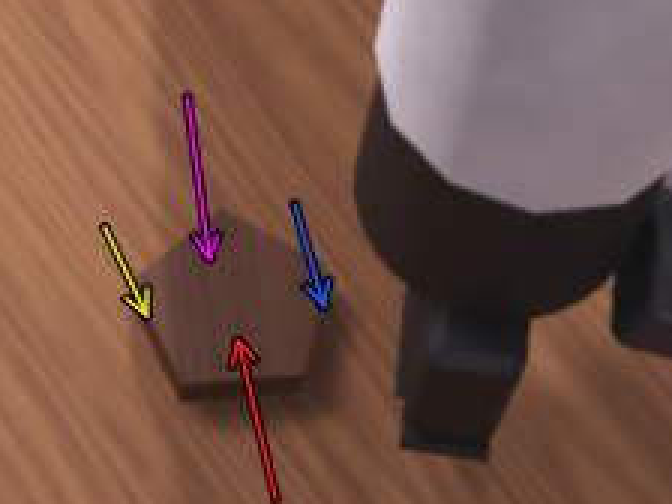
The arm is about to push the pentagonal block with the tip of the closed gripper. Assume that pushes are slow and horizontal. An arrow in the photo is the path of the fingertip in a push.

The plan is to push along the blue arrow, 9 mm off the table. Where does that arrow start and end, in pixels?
From [294, 203] to [323, 305]

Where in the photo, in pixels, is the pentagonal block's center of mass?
[231, 311]

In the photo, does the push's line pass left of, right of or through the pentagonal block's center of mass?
Right of it

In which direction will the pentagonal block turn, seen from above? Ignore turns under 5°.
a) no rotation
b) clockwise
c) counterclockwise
b
